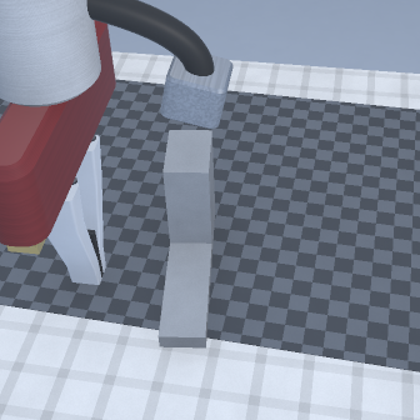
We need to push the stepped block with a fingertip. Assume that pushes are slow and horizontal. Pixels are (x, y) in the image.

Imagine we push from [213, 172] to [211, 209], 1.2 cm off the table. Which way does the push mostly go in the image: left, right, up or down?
down

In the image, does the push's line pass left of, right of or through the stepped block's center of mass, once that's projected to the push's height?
Right of it

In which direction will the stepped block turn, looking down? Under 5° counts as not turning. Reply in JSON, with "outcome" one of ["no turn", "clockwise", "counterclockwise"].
{"outcome": "clockwise"}
